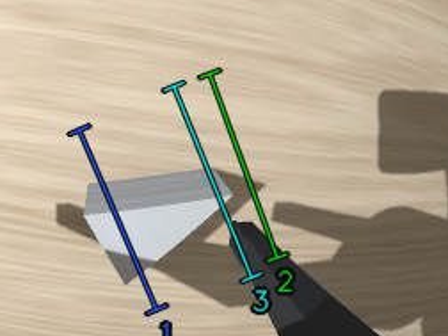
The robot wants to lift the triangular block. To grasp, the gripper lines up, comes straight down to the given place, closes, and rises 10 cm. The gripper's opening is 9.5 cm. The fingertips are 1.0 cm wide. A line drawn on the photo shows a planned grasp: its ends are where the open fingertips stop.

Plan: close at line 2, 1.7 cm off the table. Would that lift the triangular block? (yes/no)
no
